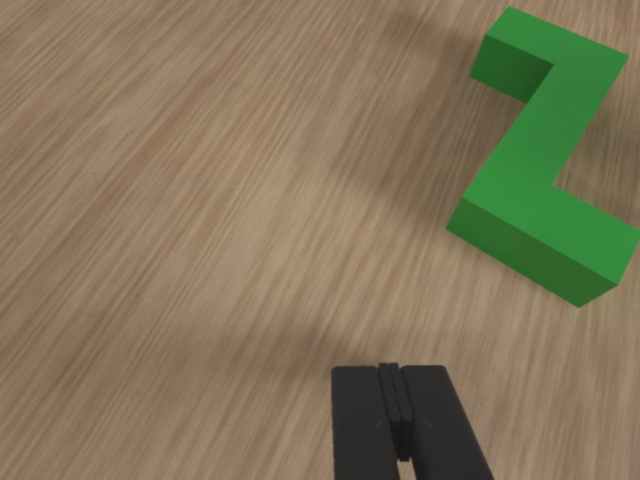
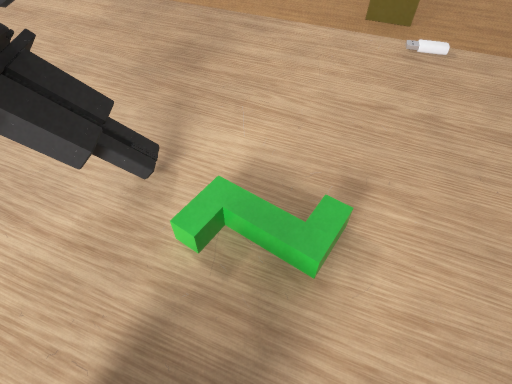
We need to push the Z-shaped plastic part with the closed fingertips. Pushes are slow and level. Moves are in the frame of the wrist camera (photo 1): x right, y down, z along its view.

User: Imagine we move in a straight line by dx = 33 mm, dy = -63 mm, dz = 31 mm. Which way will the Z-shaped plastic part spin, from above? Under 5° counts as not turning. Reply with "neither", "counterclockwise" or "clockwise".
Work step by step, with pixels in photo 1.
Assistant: The push goes from (387, 381) to (479, 140).
In photo 1, it goes mostly up.
The center of mass is at (539, 140).
The push's line passes left of the center of mass.
Pushing up, left of the center of mass, turns it clockwise.
Answer: clockwise
